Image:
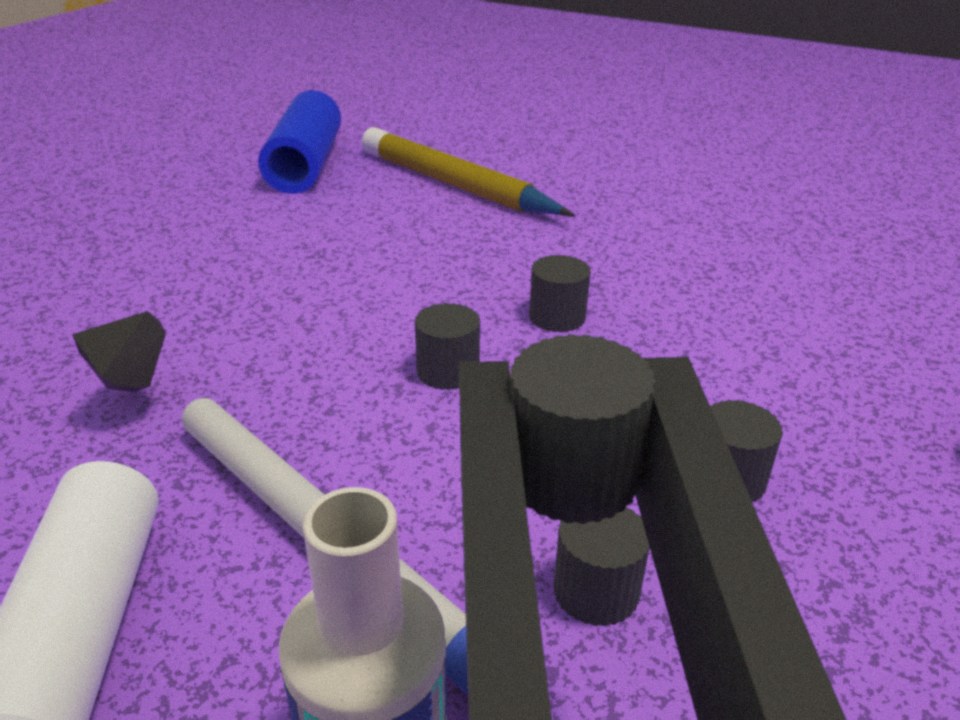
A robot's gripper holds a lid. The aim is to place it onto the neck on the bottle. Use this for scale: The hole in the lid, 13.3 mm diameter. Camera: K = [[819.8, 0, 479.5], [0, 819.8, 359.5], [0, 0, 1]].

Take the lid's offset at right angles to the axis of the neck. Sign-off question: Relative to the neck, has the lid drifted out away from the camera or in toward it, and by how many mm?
Out away from the camera, 5.6 mm
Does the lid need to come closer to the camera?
Yes.
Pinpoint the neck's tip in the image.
[350, 518]
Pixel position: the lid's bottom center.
[573, 475]
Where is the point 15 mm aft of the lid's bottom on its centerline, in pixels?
[581, 382]
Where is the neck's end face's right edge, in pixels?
[396, 518]
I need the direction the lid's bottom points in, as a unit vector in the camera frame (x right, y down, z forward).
[0.00, 0.82, 0.58]
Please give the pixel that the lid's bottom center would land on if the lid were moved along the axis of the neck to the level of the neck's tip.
[571, 486]
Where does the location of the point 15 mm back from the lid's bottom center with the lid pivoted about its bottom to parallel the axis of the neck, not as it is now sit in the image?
[583, 382]
